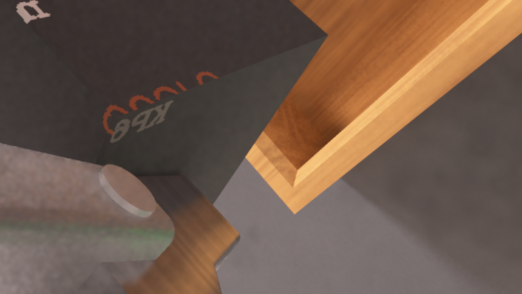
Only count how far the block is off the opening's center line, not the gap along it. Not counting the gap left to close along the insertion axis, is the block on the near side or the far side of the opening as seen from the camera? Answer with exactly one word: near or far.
far
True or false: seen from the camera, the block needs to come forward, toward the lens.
True
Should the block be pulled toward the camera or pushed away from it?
pulled
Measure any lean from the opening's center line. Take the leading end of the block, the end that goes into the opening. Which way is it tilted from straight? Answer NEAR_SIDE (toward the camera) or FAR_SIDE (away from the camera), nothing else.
NEAR_SIDE
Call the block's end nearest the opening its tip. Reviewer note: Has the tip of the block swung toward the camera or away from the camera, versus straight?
The tip has swung 2.5° toward the camera.
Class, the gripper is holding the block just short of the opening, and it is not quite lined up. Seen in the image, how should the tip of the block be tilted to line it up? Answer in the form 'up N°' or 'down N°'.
up 2.0°
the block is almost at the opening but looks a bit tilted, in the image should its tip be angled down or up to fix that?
its tip should be angled up.
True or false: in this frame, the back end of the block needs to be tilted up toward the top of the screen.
False
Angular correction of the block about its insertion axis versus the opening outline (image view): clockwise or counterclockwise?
clockwise
